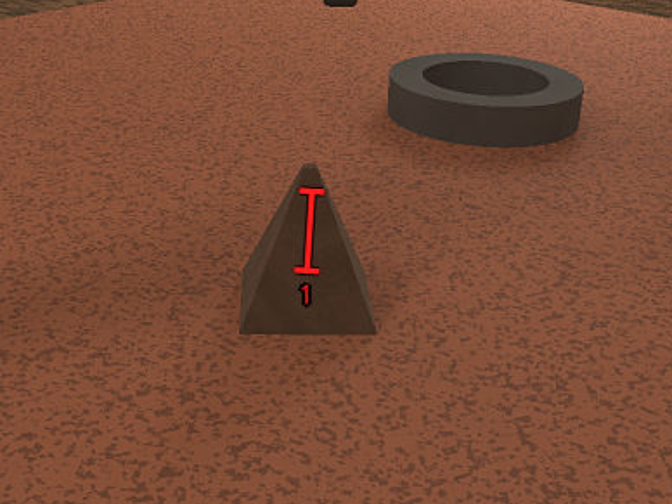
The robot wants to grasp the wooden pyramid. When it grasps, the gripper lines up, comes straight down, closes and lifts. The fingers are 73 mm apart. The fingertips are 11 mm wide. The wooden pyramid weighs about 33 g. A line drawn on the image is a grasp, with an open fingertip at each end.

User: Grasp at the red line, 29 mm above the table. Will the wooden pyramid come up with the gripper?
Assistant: Yes
